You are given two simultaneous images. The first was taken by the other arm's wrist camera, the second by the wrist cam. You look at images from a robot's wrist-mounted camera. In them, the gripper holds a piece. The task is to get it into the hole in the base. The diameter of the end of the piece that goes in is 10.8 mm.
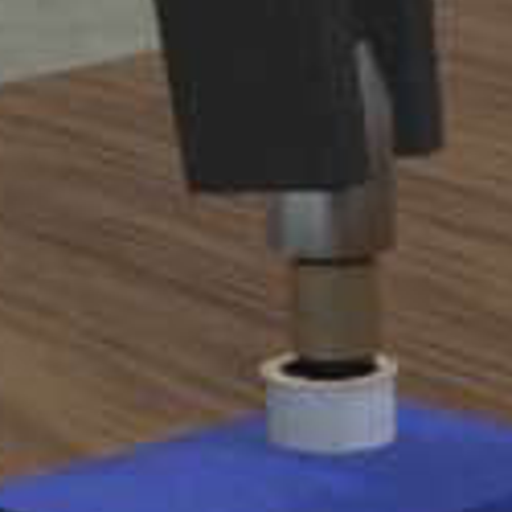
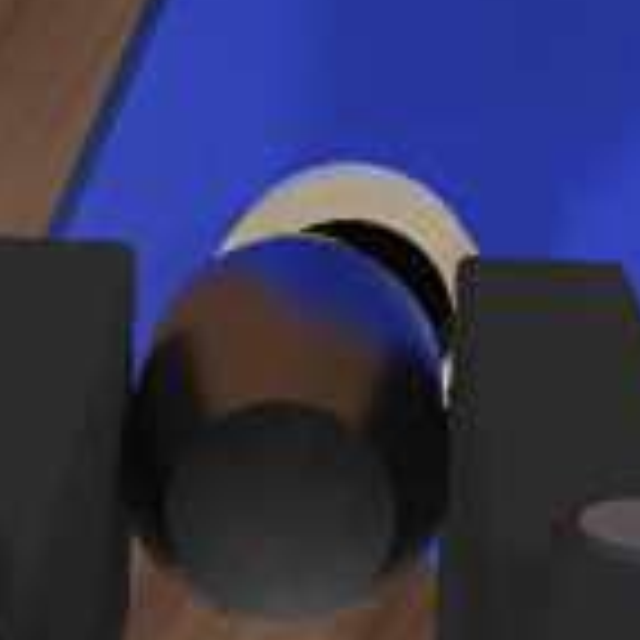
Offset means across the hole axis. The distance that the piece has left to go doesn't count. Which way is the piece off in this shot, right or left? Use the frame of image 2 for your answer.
It's off to the left.
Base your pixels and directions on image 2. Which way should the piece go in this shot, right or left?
It should go right.
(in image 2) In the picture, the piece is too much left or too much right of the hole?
Too much left
